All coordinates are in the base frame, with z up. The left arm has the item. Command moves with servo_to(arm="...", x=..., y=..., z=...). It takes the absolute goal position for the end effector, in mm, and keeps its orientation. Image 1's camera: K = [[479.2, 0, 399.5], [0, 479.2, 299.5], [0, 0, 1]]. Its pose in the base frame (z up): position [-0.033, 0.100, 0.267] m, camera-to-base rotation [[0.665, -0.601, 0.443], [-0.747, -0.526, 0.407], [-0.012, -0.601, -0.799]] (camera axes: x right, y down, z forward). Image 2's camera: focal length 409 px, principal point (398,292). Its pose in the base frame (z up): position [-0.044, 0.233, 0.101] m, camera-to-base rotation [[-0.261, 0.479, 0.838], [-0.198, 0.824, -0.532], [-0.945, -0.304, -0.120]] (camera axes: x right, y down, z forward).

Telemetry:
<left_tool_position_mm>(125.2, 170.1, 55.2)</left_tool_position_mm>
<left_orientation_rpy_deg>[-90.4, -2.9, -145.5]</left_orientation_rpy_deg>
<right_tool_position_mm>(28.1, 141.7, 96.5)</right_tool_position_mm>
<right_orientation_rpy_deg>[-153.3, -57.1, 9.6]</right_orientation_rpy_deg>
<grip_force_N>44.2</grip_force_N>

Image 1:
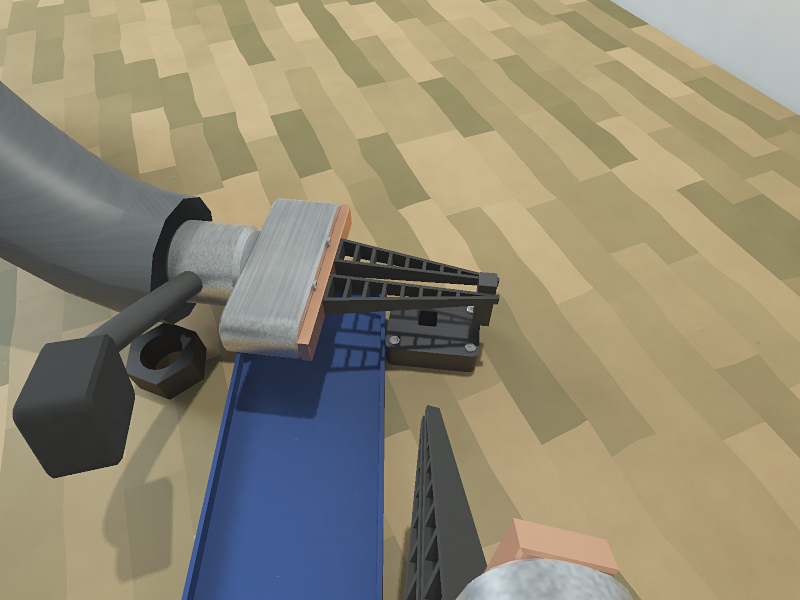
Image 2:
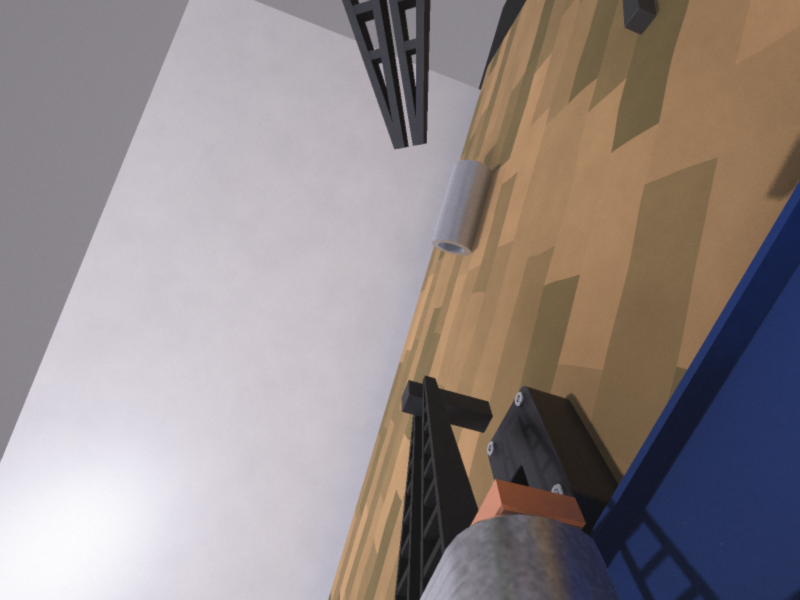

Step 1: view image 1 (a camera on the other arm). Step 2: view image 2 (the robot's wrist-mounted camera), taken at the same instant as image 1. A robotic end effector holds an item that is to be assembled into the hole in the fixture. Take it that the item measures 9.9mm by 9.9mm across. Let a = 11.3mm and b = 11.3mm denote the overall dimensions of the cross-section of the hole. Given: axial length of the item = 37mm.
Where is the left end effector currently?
(125.2, 170.1, 55.2)
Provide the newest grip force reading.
44.2 N
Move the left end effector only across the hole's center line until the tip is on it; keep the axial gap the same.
servo_to(arm="left", x=108.8, y=197.8, z=55.2)
